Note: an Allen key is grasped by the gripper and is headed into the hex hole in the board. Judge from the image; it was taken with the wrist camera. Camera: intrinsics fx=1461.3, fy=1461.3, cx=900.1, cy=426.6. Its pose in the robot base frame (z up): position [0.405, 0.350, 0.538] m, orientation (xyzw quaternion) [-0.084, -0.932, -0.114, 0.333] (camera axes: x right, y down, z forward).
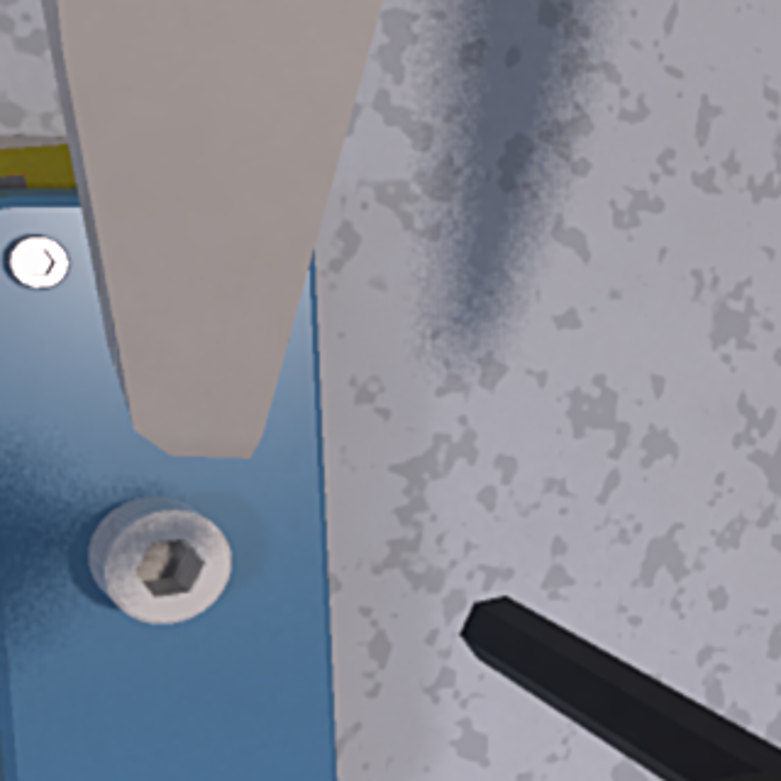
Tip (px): [489, 625]
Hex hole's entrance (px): [171, 568]
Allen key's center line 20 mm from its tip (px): [628, 709]
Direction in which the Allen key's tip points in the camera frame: [-0.64, -0.16, 0.75]
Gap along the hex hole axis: 0.0413 m
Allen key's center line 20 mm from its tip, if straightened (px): [628, 709]
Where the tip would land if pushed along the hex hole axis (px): [300, 511]
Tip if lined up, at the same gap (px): [332, 708]

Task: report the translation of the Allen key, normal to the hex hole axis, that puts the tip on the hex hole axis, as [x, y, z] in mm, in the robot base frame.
[11.8, 2.1, 0.0]

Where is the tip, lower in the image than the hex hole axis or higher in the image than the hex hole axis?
Higher

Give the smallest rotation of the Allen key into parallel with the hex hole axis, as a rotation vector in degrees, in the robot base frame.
[0, 0, 0]

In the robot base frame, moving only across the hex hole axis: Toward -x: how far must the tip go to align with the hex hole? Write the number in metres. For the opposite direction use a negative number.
-0.0118

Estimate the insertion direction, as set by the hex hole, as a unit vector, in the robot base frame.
[0.00, 0.00, -1.00]
